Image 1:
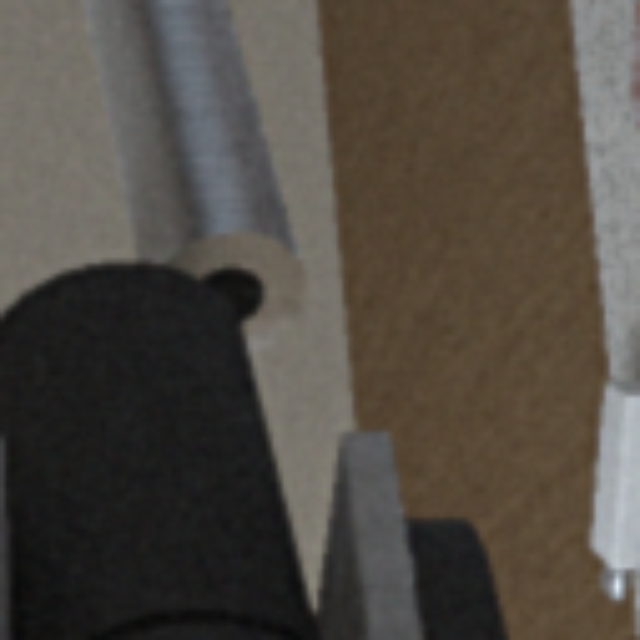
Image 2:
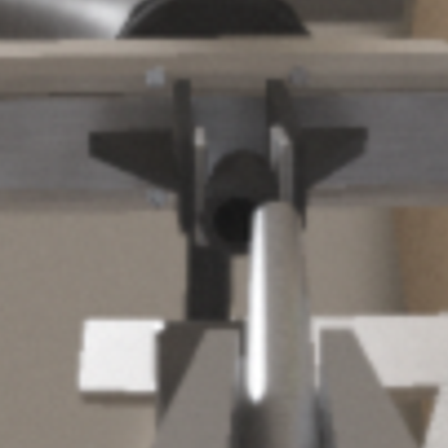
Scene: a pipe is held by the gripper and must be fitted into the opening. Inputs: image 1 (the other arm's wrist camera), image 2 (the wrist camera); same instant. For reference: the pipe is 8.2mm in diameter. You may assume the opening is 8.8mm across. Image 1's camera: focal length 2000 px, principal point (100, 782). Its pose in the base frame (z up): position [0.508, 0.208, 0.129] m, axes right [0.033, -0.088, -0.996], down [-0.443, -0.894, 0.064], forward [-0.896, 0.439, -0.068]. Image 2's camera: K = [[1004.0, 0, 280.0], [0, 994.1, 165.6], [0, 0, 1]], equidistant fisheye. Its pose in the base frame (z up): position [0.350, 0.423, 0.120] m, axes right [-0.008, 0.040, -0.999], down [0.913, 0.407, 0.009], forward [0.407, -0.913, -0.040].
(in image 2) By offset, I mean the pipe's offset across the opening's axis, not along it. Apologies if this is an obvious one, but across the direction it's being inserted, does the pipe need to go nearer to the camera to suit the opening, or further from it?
further

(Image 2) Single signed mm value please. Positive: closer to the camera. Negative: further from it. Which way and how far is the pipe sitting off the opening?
1
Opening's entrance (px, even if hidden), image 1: (110, 367)
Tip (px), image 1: (226, 298)
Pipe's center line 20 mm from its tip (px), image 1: (170, 65)
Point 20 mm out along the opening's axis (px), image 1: (64, 116)
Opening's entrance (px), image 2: (238, 221)
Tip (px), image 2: (277, 224)
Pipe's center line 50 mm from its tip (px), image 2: (279, 345)
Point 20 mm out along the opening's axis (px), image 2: (234, 258)
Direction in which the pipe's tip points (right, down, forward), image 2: [-0.01, -0.24, 0.97]
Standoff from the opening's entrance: 6 mm
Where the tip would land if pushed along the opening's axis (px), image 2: (277, 215)
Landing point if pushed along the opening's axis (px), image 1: (244, 372)
